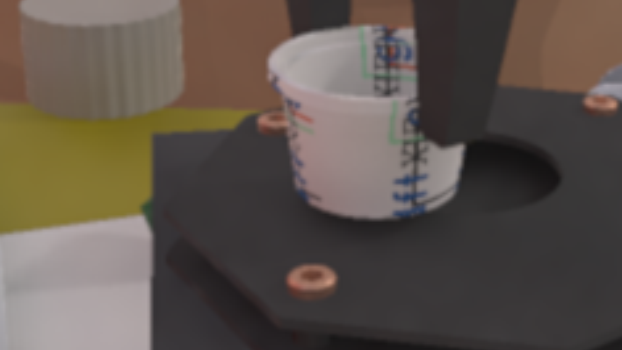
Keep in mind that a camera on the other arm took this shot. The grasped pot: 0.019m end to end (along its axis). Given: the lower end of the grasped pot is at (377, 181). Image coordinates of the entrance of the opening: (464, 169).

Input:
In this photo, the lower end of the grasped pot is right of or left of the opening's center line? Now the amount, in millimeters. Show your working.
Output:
Leading end at (377, 181), opening at (464, 169)
Gap along the axis ≈ 3.3 mm
Pushed straight in, it lands at (377, 201)
Its miss has a component of 86.0 px left
Scale that way ≈ 6.6 px/mm
Offset = 86.0 / 6.6 = 13.0 mm
=> Left, 13.0 mm

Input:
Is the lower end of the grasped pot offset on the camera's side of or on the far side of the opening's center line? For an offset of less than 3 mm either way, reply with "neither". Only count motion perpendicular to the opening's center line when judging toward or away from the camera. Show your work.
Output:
Leading end at (377, 181), opening at (464, 169)
Gap along the axis ≈ 3.3 mm
Pushed straight in, it lands at (377, 201)
Its miss has a component of 33.7 px towards the camera
Scale that way ≈ 2.85 px/mm
Offset = 33.7 / 2.85 = 11.8 mm
=> Camera's side

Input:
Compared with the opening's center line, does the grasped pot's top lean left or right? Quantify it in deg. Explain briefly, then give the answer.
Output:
Leading end at (377, 181)
10 mm back along its center line: (378, 118)
If it were straight, that would be at (378, 118)
The difference has a component of 0.0 px right
At about 7.02 px/mm, that's 0.0 / 7.02 = 0.0 mm
Its top leans asin(0.0 / 10) = 0° that way
=> 0°

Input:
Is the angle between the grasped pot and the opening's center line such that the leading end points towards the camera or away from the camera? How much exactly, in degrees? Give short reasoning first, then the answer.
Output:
Leading end at (377, 181)
10 mm back along its center line: (378, 118)
If it were straight, that would be at (378, 118)
The difference has a component of 0.0 px towards the camera
At about 2.7 px/mm, that's 0.0 / 2.7 = 0.0 mm
Its top leans asin(0.0 / 10) = 0° that way
=> 0°
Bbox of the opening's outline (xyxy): [364, 130, 562, 214]
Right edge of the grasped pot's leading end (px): (456, 182)
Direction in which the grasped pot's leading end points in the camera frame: [-0.06, 0.93, 0.35]
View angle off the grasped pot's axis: 64°
